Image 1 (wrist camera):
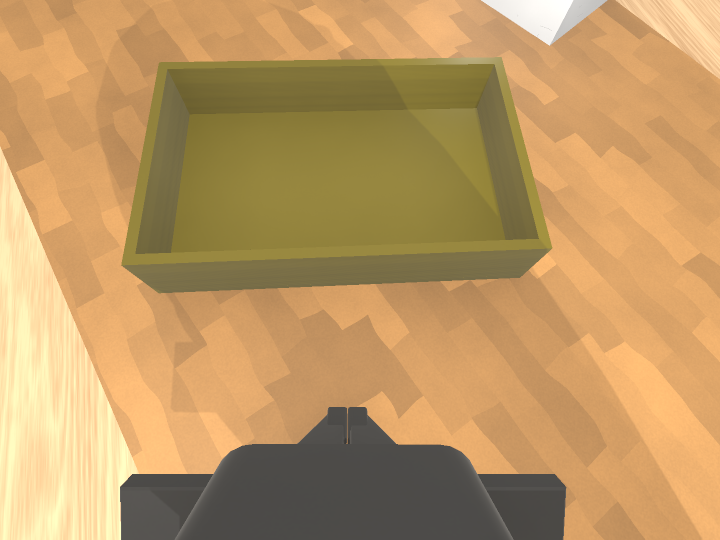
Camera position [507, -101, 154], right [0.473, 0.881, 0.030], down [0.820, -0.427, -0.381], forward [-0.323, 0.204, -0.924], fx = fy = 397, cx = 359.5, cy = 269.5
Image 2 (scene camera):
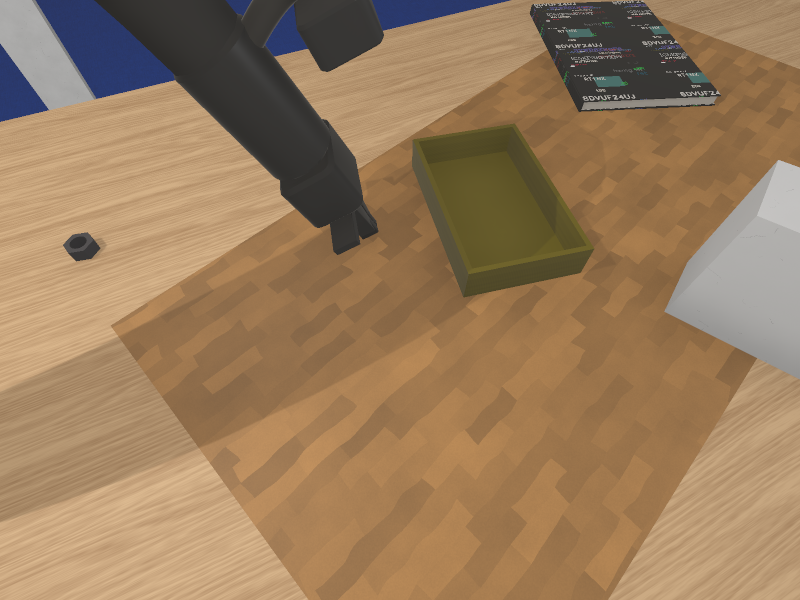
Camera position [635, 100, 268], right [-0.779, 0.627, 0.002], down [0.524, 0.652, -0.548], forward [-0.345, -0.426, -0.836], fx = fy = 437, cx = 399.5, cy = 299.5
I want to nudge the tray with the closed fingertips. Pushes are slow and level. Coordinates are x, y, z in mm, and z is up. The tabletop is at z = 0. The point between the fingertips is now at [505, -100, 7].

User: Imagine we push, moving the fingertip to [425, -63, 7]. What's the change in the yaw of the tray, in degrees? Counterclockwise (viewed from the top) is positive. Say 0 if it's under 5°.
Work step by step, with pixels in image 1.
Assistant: The push goes from [347, 426] to [337, 206].
In image 1, it goes mostly up.
The center of mass is at [338, 176].
The push's line passes through the center of mass.
Pushing up, through the center of mass, slides it with almost no turn.
Answer: 0

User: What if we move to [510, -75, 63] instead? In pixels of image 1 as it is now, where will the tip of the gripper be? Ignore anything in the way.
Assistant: [457, 385]
